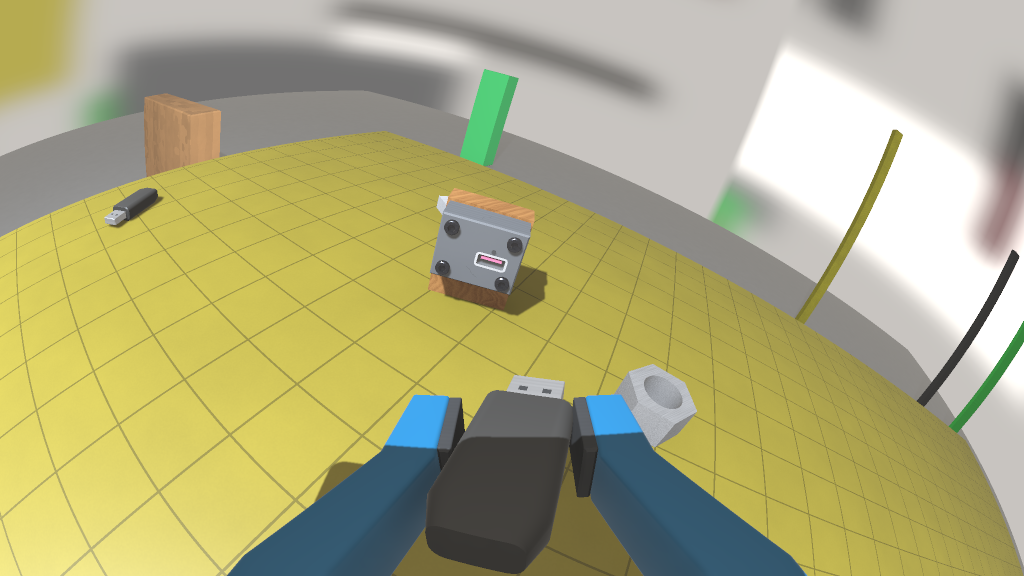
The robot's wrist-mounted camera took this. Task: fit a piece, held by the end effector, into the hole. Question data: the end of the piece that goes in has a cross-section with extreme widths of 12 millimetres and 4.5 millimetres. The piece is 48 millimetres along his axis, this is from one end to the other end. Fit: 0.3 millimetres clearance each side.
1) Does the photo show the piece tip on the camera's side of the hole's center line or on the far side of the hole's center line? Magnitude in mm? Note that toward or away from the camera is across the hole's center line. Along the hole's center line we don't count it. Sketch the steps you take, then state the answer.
Tip at (538, 386), hole at (490, 262)
Gap along the axis ≈ 89.0 mm
Pushed straight in, it lands at (536, 235)
Its miss has a component of 31.9 px towards the camera
Scale that way ≈ 2.07 px/mm
Offset = 31.9 / 2.07 = 15.4 mm
Final answer: 15.4 mm to the camera's side

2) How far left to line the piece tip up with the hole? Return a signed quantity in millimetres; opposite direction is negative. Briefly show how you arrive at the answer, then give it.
Tip at (538, 386), hole at (490, 262)
Gap along the axis ≈ 89.0 mm
Pushed straight in, it lands at (536, 235)
Its miss has a component of 42.9 px right
Scale that way ≈ 2.29 px/mm
Offset = 42.9 / 2.29 = 18.7 mm
Final answer: 18.7

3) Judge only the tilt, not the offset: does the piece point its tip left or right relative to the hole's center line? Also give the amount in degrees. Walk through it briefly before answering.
Tip at (538, 386)
30 mm back along its center line: (507, 470)
If it were straight, that would be at (538, 500)
The difference has a component of 36.7 px left
At about 5.73 px/mm, that's 36.7 / 5.73 = 6.4 mm
Its back end leans asin(6.4 / 30) = 12° that way, so its tip points right
Final answer: 12 degrees right

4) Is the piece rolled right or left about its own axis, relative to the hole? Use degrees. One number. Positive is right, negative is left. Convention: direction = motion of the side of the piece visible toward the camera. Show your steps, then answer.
Across its tip, its midline runs from (513, 382) to (564, 389)
Matched to the hole, that would run from (515, 376) to (562, 395)
So it's rolled about 17° left
Final answer: -17

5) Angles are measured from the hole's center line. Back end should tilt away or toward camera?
away

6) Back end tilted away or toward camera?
toward

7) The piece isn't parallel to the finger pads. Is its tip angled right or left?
right

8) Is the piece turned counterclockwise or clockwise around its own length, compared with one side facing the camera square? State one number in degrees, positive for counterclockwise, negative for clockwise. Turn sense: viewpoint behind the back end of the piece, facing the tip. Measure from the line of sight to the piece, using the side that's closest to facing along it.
14
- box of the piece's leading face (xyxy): [513, 374, 565, 397]
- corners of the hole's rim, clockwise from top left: (478, 253), (505, 261), (502, 270), (475, 263)
